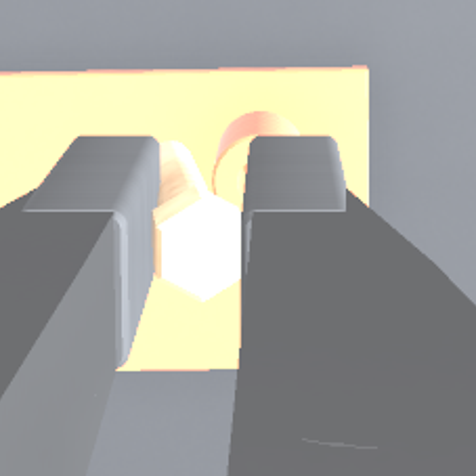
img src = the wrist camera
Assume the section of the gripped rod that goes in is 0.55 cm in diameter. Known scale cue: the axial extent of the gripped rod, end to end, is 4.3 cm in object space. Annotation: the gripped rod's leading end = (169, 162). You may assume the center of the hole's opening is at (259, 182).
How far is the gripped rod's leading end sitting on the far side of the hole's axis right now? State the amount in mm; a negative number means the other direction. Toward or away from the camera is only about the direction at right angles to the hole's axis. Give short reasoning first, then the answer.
Tip at (169, 162), hole at (259, 182)
Gap along the axis ≈ 4.1 mm
Pushed straight in, it lands at (172, 154)
Its miss has a component of 10.3 px closer to the camera
Scale that way ≈ 7.67 px/mm
Offset = 10.3 / 7.67 = 1.3 mm
Answer: -1.3

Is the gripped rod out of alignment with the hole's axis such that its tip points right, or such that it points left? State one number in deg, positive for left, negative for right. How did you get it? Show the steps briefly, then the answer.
Tip at (169, 162)
30 mm back along its center line: (190, 218)
If it were straight, that would be at (139, 243)
The difference has a component of 44.3 px right
At about 10.36 px/mm, that's 44.3 / 10.36 = 4.3 mm
Its rear end leans asin(4.3 / 30) = 8° that way, so its tip points left
Answer: 8

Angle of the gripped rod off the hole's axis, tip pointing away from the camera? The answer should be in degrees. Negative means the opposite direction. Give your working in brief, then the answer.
Tip at (169, 162)
30 mm back along its center line: (190, 218)
If it were straight, that would be at (139, 243)
The difference has a component of 33.1 px closer to the camera
At about 10.02 px/mm, that's 33.1 / 10.02 = 3.3 mm
Its rear end leans asin(3.3 / 30) = 6° that way, so its tip points farther from the camera
Answer: 6

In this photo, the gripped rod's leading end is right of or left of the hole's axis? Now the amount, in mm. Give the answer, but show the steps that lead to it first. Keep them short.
Tip at (169, 162), hole at (259, 182)
Gap along the axis ≈ 4.1 mm
Pushed straight in, it lands at (172, 154)
Its miss has a component of 90.6 px left
Scale that way ≈ 7.86 px/mm
Offset = 90.6 / 7.86 = 11.5 mm
Answer: 11.5 mm left

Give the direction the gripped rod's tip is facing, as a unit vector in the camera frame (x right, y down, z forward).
[-0.16, -0.03, 0.99]

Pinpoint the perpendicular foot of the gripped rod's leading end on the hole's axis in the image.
(258, 191)
